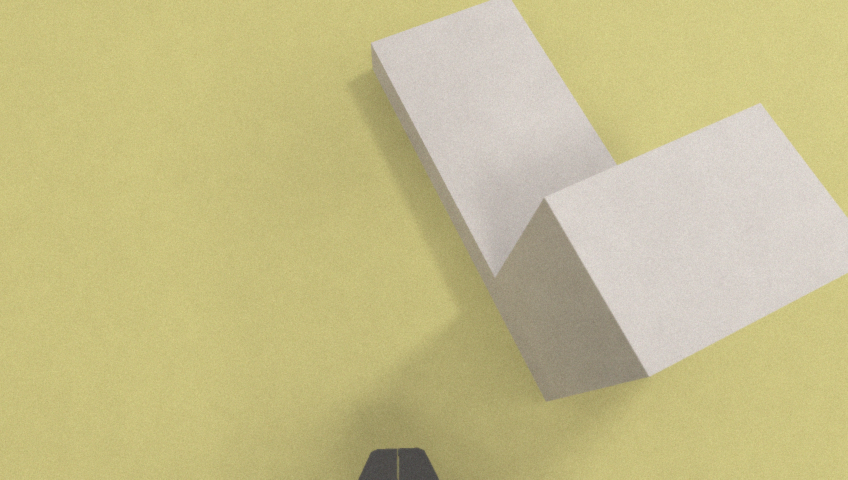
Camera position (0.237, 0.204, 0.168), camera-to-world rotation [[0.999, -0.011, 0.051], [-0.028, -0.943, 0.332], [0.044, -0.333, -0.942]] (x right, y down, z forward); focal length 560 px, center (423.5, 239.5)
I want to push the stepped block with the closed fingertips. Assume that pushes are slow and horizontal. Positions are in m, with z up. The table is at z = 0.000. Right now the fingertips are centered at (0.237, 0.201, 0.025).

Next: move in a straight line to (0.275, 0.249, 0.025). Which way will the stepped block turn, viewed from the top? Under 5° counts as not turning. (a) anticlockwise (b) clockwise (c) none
c

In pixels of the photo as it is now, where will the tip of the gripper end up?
(536, 257)
